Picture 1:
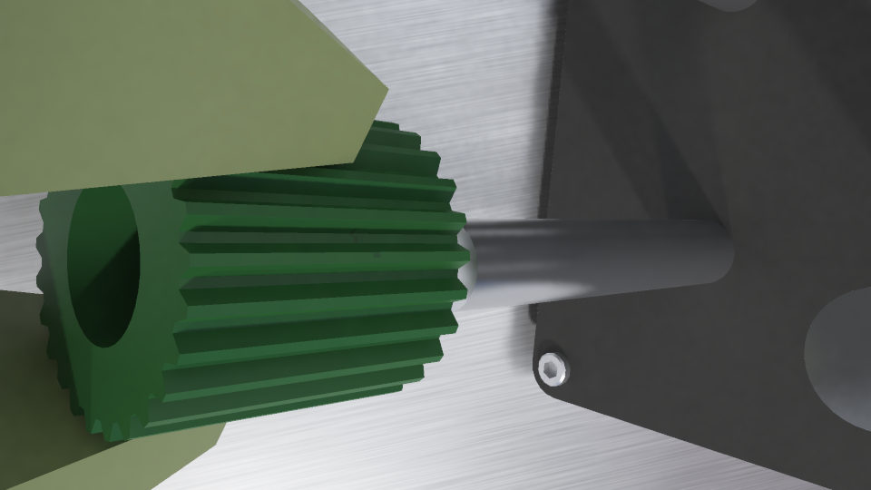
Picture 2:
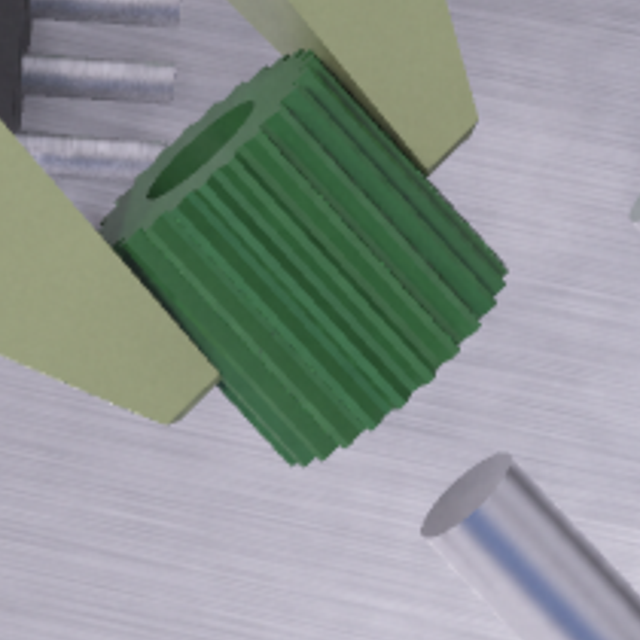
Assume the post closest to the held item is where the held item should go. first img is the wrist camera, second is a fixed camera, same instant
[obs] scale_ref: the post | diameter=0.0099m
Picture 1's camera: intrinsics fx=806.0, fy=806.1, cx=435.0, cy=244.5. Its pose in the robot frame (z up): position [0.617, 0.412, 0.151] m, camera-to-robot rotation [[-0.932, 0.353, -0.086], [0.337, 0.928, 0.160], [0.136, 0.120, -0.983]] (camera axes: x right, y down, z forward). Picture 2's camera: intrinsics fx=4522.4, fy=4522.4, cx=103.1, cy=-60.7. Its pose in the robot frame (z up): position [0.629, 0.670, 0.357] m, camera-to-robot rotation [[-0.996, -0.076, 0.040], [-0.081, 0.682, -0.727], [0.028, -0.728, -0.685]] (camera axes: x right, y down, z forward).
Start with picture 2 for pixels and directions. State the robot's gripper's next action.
Move the held item 3 mm to the left and 1 mm further from the camera. Then guide it straight on.
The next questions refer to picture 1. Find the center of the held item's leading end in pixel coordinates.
[369, 257]
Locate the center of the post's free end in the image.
[441, 265]
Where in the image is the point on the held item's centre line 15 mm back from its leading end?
[218, 259]
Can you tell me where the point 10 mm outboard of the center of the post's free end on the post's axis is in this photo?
[367, 269]
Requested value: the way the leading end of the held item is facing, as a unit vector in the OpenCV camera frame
[0.70, 0.00, 0.71]
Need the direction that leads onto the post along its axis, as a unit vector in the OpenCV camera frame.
[0.70, -0.02, 0.72]
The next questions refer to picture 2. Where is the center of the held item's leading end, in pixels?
[395, 363]
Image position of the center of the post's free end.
[465, 494]
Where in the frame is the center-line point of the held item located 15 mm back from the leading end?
[274, 230]
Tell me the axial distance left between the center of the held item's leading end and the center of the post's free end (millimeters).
13
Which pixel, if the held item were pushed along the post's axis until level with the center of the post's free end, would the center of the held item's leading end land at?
[496, 472]
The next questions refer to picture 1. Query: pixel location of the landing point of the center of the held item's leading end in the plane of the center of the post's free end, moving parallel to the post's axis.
[463, 253]
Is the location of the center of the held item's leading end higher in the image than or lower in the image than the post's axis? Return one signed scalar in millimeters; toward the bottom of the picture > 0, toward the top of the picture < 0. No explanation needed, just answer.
-1
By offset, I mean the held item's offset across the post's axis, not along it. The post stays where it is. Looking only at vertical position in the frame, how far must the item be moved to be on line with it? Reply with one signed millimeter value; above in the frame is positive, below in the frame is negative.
-1 mm
